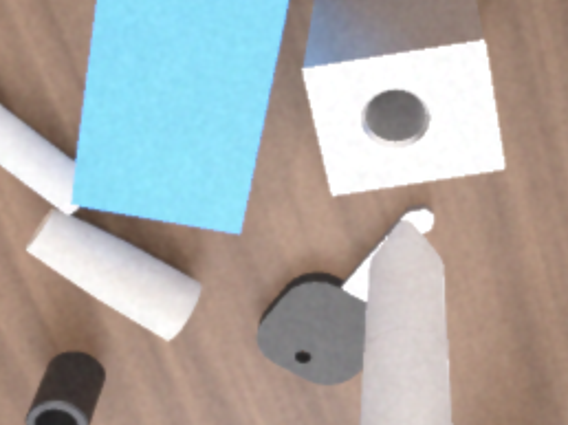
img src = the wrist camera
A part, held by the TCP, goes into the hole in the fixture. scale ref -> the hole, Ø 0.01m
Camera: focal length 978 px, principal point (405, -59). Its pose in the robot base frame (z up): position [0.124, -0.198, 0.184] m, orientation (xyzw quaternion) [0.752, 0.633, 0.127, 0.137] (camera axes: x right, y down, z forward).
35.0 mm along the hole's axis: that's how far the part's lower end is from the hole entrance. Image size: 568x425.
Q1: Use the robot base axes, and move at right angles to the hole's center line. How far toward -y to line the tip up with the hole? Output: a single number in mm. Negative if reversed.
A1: +2
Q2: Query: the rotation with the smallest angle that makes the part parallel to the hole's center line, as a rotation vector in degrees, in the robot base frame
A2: [-1, 0, 0]
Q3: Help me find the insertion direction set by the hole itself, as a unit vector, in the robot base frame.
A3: [0.00, 0.00, -1.00]
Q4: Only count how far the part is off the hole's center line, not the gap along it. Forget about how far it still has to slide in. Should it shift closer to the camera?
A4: No
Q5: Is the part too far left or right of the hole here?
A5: right
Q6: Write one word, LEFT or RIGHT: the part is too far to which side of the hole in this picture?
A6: RIGHT
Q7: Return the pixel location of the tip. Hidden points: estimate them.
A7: (405, 226)
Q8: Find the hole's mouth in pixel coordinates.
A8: (395, 118)
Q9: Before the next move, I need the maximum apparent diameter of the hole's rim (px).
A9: 60 px
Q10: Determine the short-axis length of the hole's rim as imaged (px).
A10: 52 px
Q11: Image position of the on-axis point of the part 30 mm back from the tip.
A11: (405, 416)
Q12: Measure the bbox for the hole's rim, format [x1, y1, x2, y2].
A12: [365, 92, 425, 144]
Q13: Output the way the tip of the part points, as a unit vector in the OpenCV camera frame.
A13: [0.00, -0.37, 0.93]
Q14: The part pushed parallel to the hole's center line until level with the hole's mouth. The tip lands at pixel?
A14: (402, 90)
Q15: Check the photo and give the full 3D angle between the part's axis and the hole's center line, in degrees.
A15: 1°
